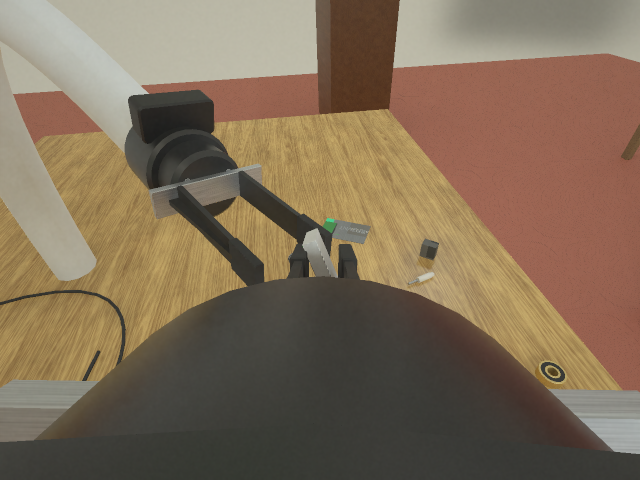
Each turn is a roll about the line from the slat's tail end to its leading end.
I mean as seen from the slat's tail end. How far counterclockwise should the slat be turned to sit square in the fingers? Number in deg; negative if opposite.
-23.3
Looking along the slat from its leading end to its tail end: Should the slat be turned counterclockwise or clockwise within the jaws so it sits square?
counterclockwise
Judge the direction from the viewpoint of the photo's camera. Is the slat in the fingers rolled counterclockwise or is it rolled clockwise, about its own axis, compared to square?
counterclockwise
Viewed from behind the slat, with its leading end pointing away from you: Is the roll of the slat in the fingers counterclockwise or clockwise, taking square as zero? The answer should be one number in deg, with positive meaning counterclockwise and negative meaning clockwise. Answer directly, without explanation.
23.3
